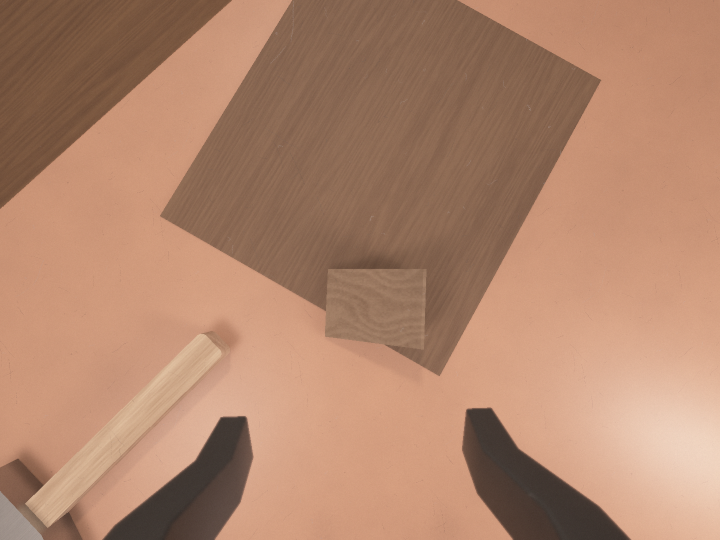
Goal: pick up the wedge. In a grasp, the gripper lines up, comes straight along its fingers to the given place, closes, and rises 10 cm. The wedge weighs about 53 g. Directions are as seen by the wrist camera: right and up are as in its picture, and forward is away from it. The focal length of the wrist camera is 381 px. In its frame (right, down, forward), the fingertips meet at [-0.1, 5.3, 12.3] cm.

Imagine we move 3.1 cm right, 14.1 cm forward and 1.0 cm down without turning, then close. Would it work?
No

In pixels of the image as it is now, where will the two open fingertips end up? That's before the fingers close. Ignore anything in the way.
[353, 362] and [452, 359]

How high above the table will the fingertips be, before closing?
2.4 cm

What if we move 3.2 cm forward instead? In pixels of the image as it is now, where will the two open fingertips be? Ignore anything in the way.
[273, 402] and [442, 397]

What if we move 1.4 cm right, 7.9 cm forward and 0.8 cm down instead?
[319, 387] and [449, 383]

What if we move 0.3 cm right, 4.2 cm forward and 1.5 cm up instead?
[286, 361] and [445, 356]

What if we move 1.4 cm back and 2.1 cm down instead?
[235, 535] and [477, 525]

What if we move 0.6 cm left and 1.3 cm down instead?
[230, 478] and [444, 470]

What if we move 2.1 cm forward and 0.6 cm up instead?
[266, 397] and [448, 391]

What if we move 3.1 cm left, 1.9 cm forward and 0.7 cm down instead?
[183, 434] and [368, 428]
